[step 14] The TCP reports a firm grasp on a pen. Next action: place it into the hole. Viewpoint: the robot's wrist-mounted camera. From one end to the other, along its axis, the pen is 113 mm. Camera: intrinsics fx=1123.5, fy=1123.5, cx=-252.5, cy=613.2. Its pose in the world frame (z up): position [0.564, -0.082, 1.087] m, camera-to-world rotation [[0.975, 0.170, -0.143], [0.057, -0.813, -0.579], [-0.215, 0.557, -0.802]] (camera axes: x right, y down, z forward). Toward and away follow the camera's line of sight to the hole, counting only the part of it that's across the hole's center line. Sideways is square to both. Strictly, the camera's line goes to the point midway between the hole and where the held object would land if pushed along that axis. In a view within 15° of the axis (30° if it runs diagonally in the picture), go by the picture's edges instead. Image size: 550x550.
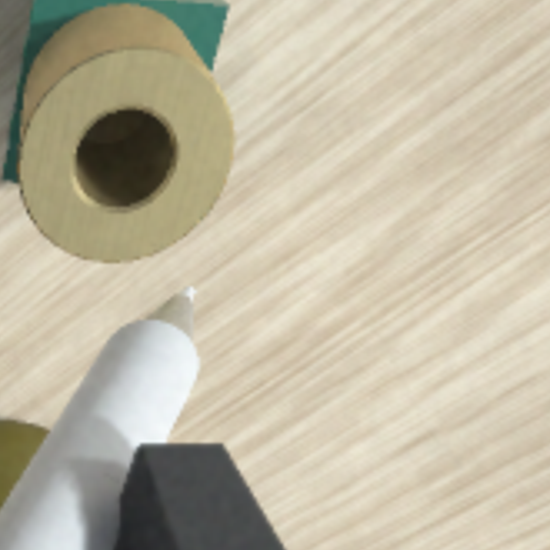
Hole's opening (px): [123, 160]
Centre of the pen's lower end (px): [189, 289]
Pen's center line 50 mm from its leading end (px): [80, 486]
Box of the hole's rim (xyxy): [74, 109, 172, 208]
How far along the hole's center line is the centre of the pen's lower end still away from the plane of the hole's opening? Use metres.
Unclear from nearly end-on: probably 0.0130 to 0.0310 m. A look from the side would help.
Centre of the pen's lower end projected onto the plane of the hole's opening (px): [178, 255]
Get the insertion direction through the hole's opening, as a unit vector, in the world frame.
[0.00, 0.00, -1.00]
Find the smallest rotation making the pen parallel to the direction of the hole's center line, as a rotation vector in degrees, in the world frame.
[-7, 16, 0]
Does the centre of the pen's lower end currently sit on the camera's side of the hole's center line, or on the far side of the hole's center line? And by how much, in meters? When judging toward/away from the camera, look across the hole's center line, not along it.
Far side, 0.0151 m
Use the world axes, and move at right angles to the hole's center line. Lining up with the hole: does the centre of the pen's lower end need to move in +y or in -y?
+y
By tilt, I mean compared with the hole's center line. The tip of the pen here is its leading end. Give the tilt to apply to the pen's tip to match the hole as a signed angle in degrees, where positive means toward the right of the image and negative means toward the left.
-17°
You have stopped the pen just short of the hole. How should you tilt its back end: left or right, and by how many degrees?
Right, 17°
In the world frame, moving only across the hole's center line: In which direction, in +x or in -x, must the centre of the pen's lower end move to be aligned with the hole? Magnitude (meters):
-x, 0.0104 m
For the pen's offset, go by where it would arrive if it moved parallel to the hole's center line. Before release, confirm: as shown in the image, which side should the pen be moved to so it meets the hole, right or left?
Left
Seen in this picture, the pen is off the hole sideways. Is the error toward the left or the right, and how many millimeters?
Toward the right, 3.6 mm
